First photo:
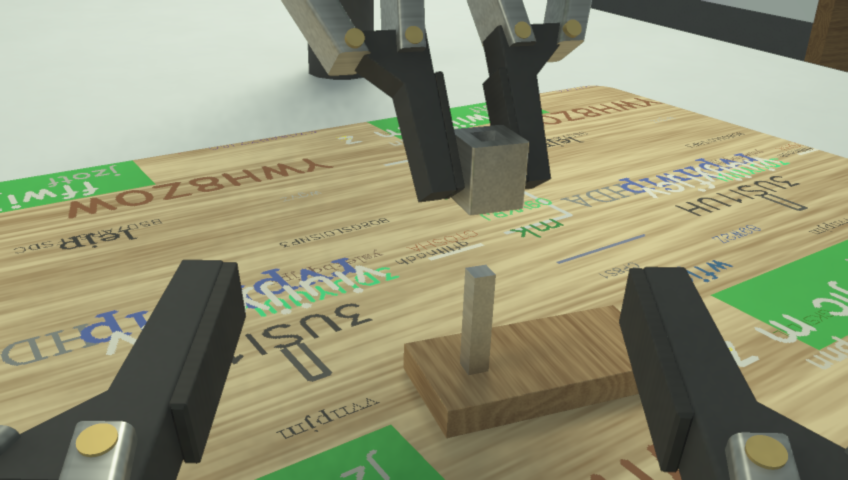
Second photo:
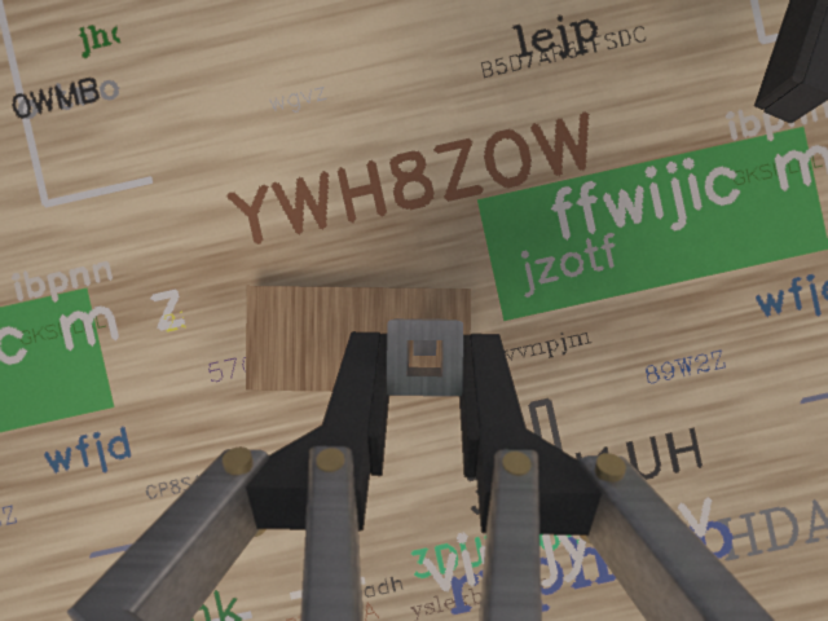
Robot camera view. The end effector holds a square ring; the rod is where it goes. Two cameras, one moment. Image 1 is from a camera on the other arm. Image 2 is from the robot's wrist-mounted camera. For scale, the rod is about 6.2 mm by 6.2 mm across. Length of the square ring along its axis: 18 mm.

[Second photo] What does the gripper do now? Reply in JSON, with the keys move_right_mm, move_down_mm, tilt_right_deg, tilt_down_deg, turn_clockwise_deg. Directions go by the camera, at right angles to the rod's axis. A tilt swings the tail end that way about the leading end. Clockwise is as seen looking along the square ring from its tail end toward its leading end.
{"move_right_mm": -0.1, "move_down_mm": -0.3, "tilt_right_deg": 0, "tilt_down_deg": 0, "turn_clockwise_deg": 0}

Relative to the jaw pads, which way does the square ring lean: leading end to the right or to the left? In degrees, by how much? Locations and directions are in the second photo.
0°
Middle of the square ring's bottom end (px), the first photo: (484, 201)
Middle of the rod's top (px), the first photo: (480, 271)
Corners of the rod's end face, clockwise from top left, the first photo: (465, 267), (486, 264), (495, 274), (474, 278)
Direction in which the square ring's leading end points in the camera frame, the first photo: [-0.03, 0.90, 0.43]
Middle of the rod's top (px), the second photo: (424, 344)
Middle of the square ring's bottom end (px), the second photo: (425, 351)
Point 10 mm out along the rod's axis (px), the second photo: (424, 346)
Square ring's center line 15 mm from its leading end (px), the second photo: (424, 357)
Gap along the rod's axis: 20.1 mm
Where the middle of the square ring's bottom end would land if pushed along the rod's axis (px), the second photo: (425, 345)
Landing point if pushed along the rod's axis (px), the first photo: (479, 270)

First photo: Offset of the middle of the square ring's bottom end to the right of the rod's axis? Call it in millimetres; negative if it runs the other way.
-0.2
